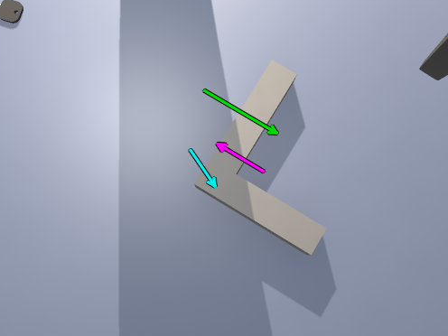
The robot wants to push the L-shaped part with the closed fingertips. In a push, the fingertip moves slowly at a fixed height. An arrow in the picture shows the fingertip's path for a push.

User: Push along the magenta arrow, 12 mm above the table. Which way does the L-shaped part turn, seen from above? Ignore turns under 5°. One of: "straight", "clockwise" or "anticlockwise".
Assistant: straight
